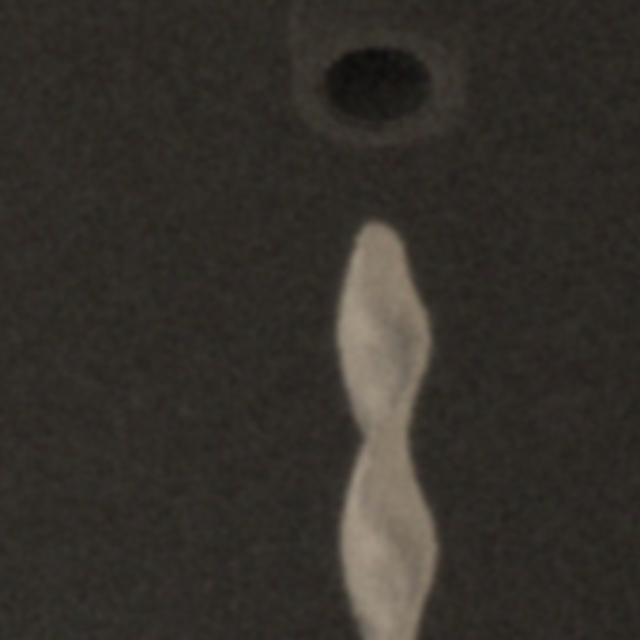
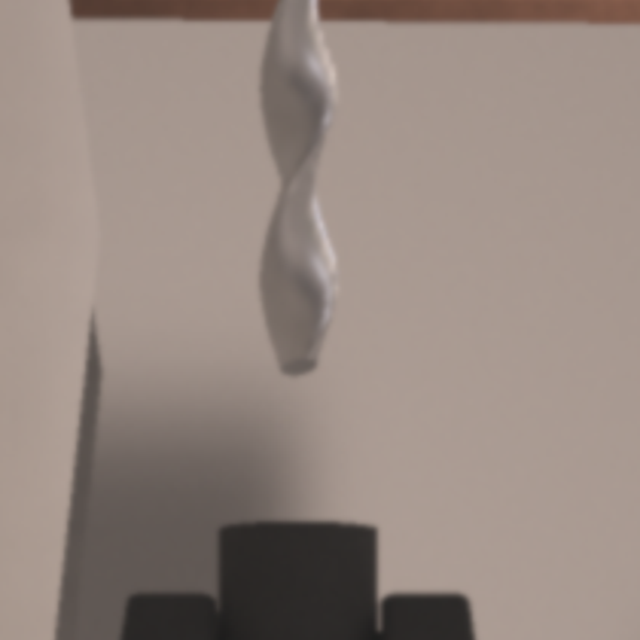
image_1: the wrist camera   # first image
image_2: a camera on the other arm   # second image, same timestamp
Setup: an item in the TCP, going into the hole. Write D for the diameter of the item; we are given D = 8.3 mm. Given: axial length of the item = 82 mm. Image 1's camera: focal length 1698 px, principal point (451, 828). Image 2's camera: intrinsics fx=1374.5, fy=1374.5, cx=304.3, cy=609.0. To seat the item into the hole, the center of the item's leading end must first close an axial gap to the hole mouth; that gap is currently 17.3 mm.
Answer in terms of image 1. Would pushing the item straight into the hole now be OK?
Yes. It's lined up and straight, so guide it straight in.
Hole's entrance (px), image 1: (379, 91)
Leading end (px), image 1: (382, 249)
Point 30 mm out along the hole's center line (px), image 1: (385, 372)
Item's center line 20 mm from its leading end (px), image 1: (386, 444)
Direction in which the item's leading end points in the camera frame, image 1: [-0.03, -0.97, 0.26]
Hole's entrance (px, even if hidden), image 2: (298, 529)
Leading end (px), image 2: (298, 367)
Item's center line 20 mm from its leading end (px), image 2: (298, 182)
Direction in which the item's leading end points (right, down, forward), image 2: [0.00, 1.00, -0.05]
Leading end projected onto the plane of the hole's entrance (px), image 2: (298, 529)
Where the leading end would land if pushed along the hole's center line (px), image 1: (379, 91)
